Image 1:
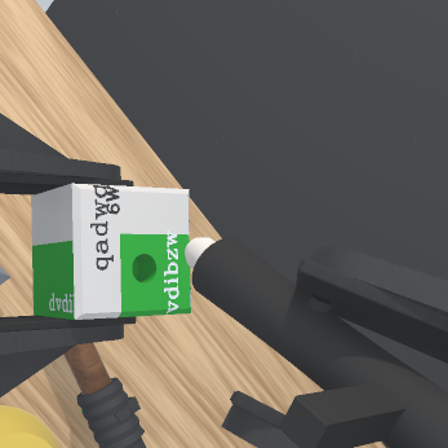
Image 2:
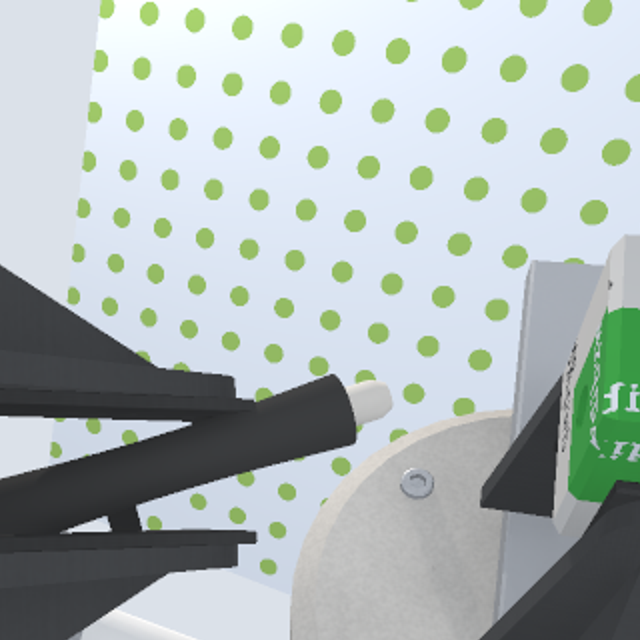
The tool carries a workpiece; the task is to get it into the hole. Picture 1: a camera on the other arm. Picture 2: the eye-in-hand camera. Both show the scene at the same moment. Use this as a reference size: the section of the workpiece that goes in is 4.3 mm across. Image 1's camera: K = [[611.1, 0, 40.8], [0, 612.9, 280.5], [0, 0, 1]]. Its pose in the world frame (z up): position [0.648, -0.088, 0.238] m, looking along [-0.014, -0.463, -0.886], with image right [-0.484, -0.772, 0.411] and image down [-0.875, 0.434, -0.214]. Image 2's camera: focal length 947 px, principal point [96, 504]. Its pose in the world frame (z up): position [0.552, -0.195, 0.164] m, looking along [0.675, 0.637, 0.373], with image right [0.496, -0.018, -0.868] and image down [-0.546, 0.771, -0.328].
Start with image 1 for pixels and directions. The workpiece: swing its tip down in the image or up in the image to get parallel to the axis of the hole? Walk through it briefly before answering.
Tip at [194, 248]
30 mm back along its center line: [396, 403]
If it were straight, that would be at [431, 229]
The difference has a component of 176.8 px down in the image
At about 11.72 px/mm, that's 176.8 / 11.72 = 15.1 mm
Its rear end leans asin(15.1 / 30) = 30° that way, so its tip points up in the image
Final answer: down
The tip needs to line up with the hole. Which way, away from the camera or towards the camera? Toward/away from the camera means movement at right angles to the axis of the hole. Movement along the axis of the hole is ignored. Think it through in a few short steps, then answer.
Image 1: tip at [194, 248], hole at [144, 268]
Image 2: tip at [386, 395], hole at [581, 408]
Let g be the gap along the axis, d the offset away from image 1's camera, and s the offset downward in image 1
s ≈ -2.5 mm
In image 1 it looks 6.3 mm out along the axis: 0.56 g + 0.83 d + 0.02 s = 6.3
In image 2 it looks 18.5 mm out along the axis: 0.99 g - 0.12 d - 0.09 s = 18.5
Solving: g = 17.9 mm, d = -4.4 mm
Final answer: away
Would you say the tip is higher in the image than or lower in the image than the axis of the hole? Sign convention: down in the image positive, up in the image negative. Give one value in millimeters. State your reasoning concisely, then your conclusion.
Tip at [194, 248], hole at [144, 268]
Gap along the axis ≈ 17.9 mm
Pushed straight in, it lands at [119, 253]
Its miss has a component of 15.9 px up in the image
Scale that way ≈ 6.49 px/mm
Offset = 15.9 / 6.49 = 2.4 mm
Final answer: -2.4
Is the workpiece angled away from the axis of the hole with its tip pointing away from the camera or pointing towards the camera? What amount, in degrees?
towards, 1 deg
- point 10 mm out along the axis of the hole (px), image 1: [184, 267]
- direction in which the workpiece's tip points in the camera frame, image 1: [-0.41, -0.50, 0.76]
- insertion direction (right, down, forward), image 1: [-0.42, 0.00, 0.91]
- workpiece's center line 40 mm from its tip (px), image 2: [26, 507]
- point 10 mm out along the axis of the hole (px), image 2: [470, 396]
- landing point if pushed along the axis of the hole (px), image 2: [572, 414]
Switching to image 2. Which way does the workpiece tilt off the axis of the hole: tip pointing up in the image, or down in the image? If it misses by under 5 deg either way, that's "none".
up
